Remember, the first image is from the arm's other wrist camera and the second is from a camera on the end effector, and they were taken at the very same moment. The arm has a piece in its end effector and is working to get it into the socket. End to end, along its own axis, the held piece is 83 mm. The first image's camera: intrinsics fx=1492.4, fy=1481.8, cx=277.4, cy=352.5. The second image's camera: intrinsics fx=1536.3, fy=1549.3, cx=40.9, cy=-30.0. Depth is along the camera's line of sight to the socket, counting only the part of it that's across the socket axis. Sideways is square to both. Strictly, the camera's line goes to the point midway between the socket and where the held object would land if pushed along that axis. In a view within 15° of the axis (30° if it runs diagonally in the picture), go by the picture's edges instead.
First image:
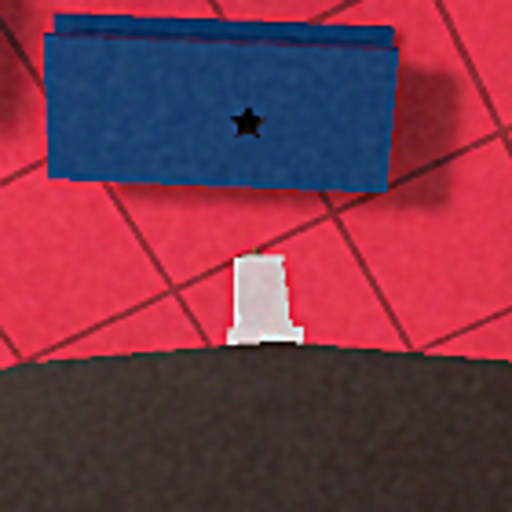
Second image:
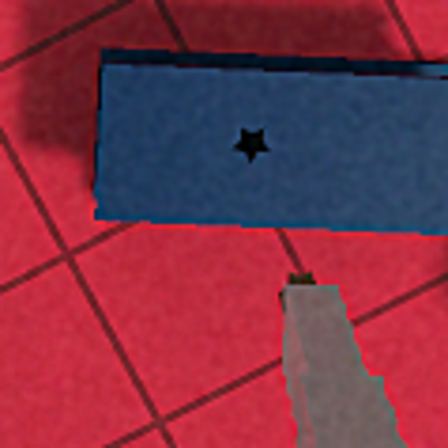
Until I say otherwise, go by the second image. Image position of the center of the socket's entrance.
(251, 143)
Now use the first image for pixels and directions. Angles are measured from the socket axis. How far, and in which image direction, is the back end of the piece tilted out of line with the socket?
3° to the right
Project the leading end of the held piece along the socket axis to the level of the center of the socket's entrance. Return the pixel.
(260, 109)
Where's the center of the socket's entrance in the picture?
(248, 123)
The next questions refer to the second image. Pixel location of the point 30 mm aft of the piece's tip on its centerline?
(331, 405)
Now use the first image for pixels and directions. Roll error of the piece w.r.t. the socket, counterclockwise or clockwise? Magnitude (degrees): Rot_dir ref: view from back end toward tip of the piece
Hard to tell from this view: probably between 12° clockwise and 17° counterclockwise. A closer look or another angle would help.
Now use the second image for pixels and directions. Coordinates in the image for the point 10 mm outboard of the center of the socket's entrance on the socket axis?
(260, 160)
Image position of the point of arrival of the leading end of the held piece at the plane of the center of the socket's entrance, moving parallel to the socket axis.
(238, 158)
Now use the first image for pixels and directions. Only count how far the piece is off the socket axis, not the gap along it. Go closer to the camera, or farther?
Farther.
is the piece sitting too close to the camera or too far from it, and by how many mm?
too close to the camera, 3 mm
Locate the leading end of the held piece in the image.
(255, 262)
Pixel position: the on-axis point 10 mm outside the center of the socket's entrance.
(247, 145)
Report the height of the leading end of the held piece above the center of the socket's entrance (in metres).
0.059 m
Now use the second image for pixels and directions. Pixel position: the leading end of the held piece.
(298, 286)
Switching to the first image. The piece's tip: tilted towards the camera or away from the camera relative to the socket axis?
away
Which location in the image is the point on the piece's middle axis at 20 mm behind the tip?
(261, 322)
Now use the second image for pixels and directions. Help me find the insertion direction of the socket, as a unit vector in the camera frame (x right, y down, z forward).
[0.00, -0.15, 0.99]
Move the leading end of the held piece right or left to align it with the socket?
right
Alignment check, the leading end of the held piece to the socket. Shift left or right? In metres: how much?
right, 0.003 m
